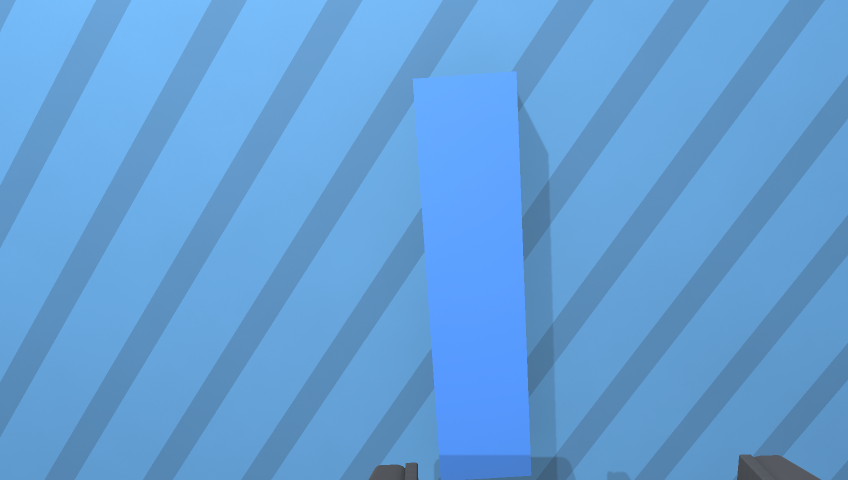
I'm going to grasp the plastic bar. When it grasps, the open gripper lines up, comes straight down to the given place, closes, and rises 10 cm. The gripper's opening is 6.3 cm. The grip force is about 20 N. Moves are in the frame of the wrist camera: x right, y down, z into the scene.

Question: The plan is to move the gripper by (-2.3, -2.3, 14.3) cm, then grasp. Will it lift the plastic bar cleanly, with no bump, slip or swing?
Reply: No

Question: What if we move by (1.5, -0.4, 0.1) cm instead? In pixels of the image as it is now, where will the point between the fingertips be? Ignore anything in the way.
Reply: (652, 452)

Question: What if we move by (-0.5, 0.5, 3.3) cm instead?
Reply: (522, 442)
